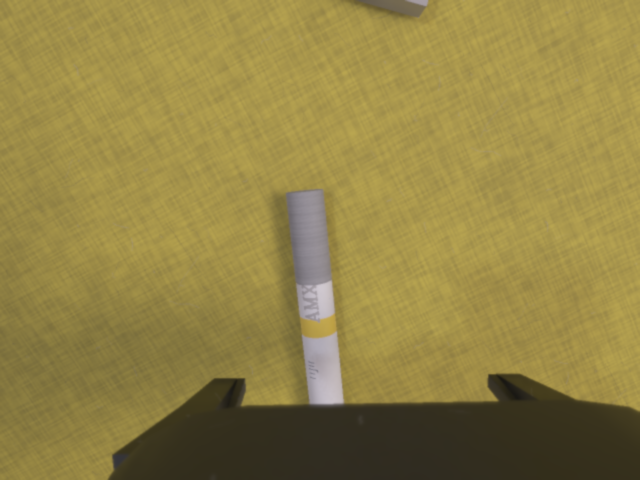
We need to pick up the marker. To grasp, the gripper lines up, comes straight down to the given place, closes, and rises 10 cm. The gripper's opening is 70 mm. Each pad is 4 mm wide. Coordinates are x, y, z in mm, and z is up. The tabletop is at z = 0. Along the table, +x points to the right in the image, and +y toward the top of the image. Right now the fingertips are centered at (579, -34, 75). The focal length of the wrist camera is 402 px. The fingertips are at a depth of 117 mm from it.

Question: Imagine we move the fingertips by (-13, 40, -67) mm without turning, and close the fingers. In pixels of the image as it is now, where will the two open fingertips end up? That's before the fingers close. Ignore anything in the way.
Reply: (239, 219) and (399, 217)

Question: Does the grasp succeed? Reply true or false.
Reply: true

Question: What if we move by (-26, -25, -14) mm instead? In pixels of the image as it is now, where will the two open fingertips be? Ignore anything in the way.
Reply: (176, 431) and (386, 427)

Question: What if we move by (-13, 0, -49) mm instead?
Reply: (234, 321) and (405, 318)

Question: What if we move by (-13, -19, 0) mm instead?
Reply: (205, 444) and (439, 440)

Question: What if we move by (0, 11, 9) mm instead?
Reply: (238, 365) and (504, 361)

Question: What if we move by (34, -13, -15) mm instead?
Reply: (356, 395) and (565, 392)

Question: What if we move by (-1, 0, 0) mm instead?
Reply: (242, 383) and (483, 379)

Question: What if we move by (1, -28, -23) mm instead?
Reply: (263, 421) and (457, 418)

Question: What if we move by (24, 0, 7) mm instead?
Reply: (328, 397) and (584, 393)
